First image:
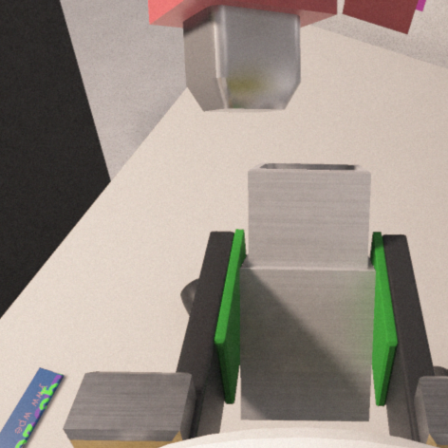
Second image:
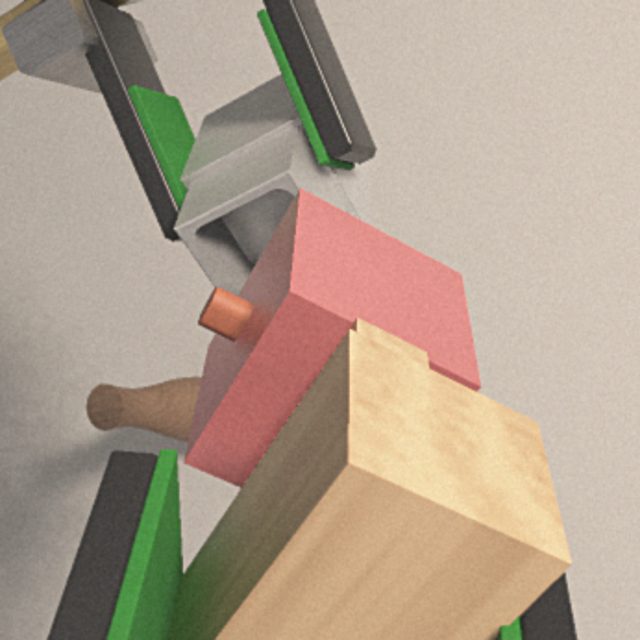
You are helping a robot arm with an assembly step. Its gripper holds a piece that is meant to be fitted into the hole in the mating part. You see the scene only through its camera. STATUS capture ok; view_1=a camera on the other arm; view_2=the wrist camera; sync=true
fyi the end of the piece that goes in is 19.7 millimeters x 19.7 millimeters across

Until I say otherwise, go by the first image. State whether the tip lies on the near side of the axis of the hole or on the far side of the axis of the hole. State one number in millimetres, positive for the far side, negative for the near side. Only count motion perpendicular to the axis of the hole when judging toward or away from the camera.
1.1
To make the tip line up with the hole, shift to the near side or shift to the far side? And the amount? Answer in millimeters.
1.1 mm to the near side
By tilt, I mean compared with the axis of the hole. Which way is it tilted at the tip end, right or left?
right
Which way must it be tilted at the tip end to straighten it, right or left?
left
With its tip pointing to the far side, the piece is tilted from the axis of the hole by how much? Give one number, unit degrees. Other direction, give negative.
-0.2
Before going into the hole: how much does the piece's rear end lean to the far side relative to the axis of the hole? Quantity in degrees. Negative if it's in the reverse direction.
0.2
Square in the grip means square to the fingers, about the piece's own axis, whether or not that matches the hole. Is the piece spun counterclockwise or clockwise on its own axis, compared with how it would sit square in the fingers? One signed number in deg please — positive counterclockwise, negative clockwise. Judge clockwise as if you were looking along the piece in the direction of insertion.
-26.2
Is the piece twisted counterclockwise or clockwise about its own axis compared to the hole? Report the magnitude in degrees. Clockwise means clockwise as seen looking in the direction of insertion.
31.7 degrees counterclockwise
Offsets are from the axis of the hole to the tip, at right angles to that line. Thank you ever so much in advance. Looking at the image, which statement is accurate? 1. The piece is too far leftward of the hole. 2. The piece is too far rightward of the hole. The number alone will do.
1
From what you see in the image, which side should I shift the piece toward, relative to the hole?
The right
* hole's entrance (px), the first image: (309, 166)
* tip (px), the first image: (243, 110)
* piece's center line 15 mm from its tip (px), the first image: (241, 37)
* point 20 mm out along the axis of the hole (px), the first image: (311, 71)
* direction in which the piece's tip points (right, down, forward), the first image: [0.01, 0.98, 0.18]
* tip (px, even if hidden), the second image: (333, 254)
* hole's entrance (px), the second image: (265, 255)
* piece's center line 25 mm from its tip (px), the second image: (330, 333)
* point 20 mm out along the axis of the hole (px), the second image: (254, 313)
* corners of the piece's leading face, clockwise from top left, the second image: (316, 200), (391, 239), (348, 304), (276, 267)
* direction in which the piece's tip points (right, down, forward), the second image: [0.03, -0.62, 0.79]
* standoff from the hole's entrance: 11.6 mm
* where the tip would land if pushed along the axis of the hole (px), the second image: (336, 222)
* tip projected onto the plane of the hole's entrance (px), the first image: (243, 165)
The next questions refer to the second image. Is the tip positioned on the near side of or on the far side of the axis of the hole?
near side
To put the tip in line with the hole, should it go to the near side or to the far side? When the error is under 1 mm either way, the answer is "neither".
far side
